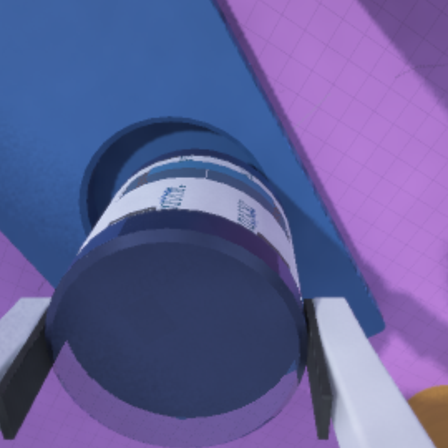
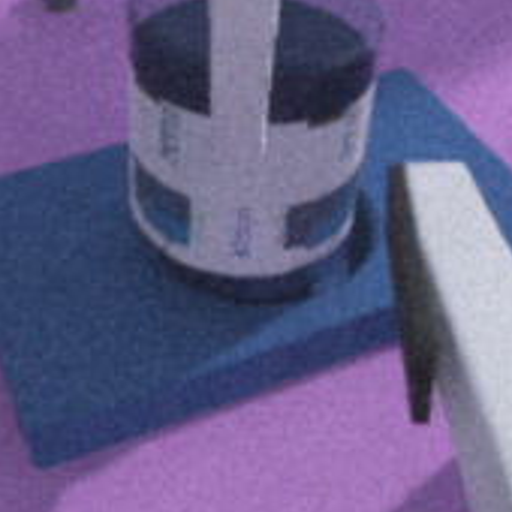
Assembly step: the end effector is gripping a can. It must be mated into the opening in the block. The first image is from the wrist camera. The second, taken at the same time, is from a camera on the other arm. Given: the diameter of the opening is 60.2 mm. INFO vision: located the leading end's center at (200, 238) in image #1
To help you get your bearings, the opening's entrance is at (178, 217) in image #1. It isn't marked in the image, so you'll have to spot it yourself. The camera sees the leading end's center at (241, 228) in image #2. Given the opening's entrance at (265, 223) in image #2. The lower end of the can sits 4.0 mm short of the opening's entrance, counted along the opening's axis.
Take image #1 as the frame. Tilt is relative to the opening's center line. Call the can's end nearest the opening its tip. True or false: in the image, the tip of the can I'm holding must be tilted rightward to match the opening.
False

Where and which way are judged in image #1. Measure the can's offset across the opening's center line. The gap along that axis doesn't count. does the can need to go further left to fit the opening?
yes

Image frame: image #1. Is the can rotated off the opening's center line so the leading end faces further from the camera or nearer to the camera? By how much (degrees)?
4° further

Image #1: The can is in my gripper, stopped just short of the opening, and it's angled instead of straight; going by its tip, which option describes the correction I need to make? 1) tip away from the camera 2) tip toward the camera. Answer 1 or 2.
2

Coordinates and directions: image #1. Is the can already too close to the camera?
No

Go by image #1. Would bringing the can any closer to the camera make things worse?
No
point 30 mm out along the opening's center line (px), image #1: (169, 261)
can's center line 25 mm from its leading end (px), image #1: (193, 271)
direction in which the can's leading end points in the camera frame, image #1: [0.00, -0.53, 0.85]
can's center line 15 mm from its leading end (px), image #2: (244, 185)
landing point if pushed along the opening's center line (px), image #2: (241, 239)
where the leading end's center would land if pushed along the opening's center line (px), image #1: (200, 233)
